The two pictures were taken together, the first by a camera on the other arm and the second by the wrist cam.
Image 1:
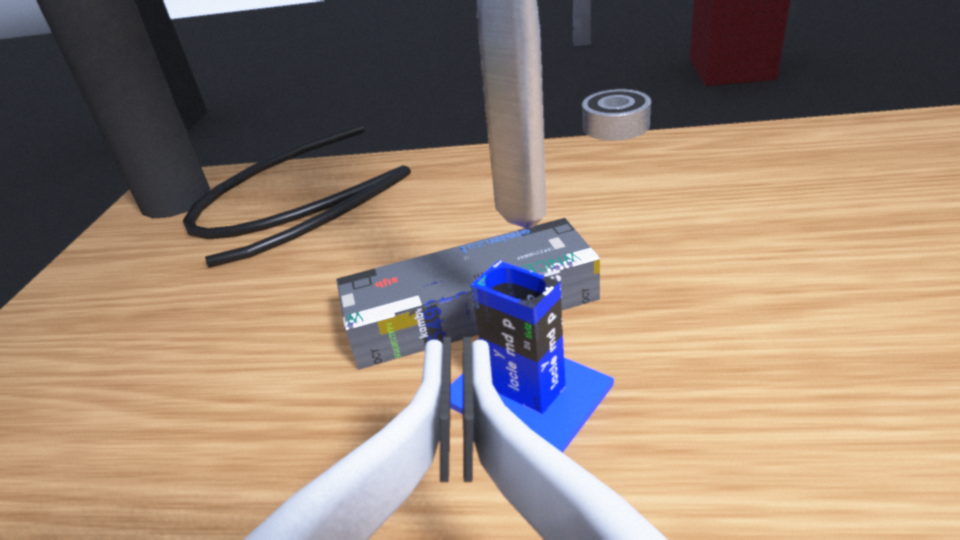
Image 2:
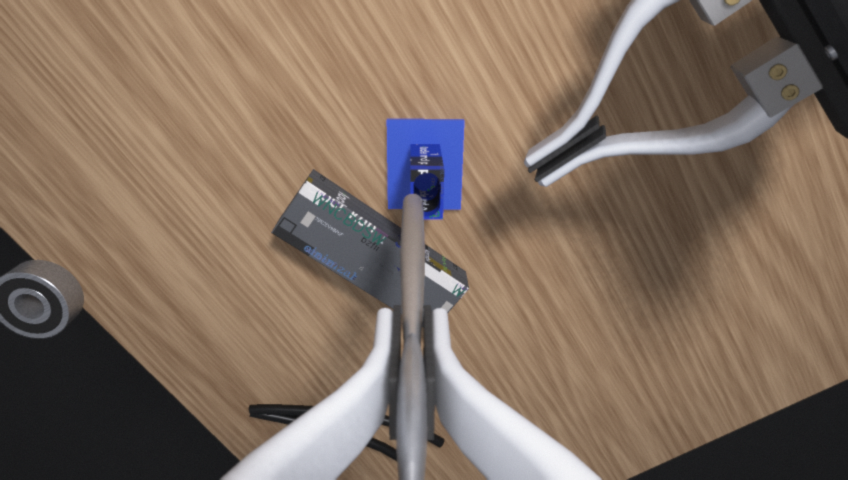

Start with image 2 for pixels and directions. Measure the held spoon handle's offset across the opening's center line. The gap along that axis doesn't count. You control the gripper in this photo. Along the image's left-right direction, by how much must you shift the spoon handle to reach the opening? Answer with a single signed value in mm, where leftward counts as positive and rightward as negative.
-6.0 mm
